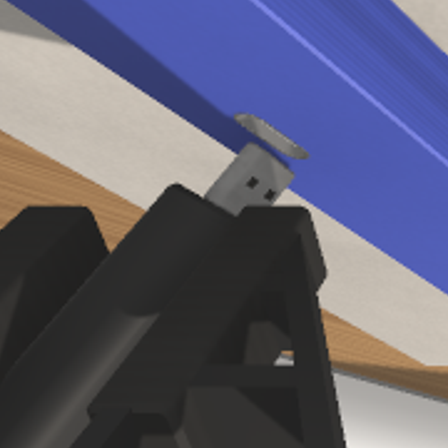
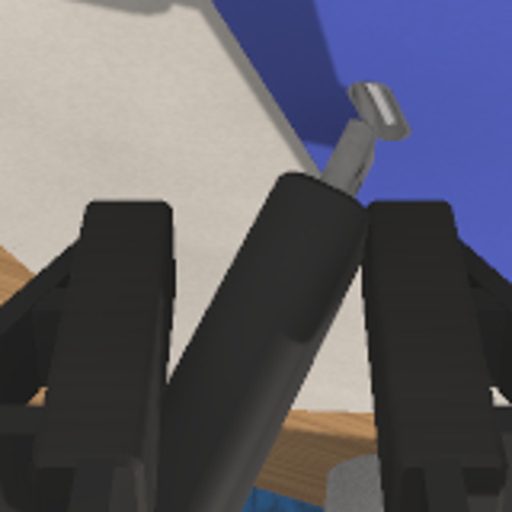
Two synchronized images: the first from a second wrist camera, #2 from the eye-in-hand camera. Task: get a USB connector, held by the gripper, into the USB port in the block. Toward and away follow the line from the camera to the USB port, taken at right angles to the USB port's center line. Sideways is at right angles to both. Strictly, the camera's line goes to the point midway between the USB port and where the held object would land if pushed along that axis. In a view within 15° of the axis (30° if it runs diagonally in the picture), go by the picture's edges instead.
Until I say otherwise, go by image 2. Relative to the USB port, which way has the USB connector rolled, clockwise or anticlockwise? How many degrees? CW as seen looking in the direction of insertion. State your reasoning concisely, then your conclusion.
Across its leading end, its midline runs from [349, 133] to [376, 145]
Matched to the USB port, that would run from [350, 135] to [375, 143]
So it's rolled about 20° clockwise
=> clockwise, 20 degrees

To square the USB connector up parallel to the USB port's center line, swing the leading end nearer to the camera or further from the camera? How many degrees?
further, 6 degrees

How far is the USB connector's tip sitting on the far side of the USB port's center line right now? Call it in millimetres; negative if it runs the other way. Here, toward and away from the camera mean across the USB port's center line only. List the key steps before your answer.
Image 2: leading end at [362, 139], USB port at [379, 111]
Image 1: leading end at [273, 158], USB port at [272, 136]
Let g be the gap along the axis, d the offset away from image 2's camera, and s the offset to the right in image 2
s ≈ -1.2 mm
In image 2 it looks 2.5 mm out along the axis: 0.86 g + 0.51 d = 2.5
In image 1 it looks 1.1 mm across the axis (right is positive): 0.58 d + 0.82 s = 1.1
Solving: g = 0.8 mm, d = 3.6 mm
=> +3.6

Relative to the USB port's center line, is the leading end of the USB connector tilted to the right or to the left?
right
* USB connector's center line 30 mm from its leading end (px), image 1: [58, 421]
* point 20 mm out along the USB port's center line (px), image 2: [355, 348]
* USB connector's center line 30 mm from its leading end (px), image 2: [189, 477]
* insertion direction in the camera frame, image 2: [0.14, -0.81, 0.58]
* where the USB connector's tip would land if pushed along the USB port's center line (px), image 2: [363, 131]
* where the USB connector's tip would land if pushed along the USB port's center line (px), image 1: [277, 151]

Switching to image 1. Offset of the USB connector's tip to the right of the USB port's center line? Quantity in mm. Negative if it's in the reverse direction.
+1.1

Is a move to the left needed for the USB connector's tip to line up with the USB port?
yes
